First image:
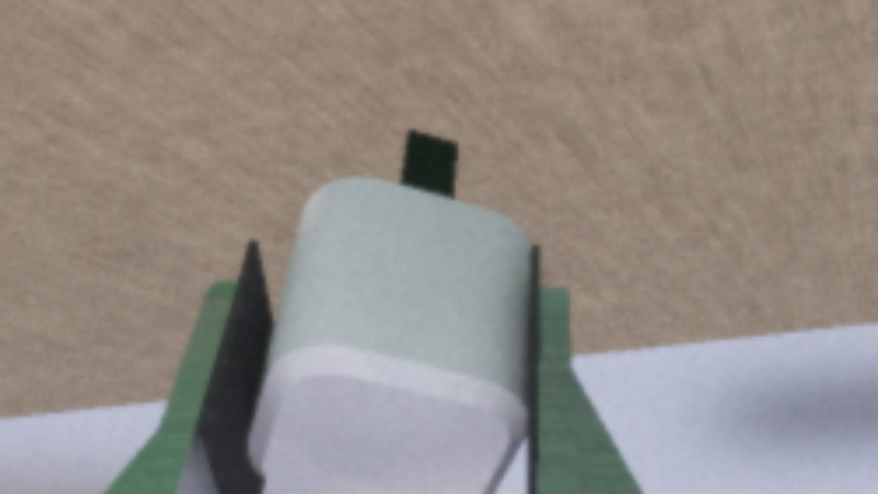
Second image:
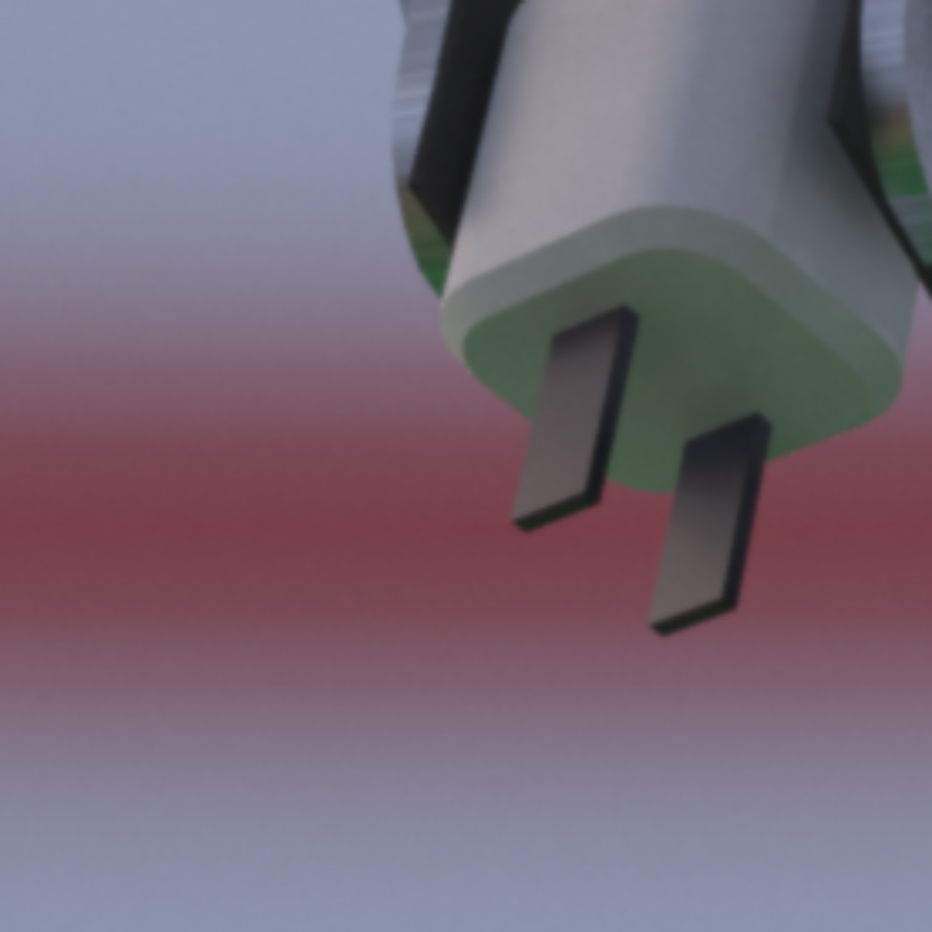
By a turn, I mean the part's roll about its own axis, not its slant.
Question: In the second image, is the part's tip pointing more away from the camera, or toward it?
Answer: toward
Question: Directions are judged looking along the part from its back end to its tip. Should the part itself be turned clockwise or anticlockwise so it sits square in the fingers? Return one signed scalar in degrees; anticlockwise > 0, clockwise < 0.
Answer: +18
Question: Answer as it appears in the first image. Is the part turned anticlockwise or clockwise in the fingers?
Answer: clockwise
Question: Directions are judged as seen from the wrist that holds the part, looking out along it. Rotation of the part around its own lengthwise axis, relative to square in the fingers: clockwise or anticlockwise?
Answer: clockwise
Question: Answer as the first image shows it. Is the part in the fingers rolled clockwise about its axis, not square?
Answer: yes
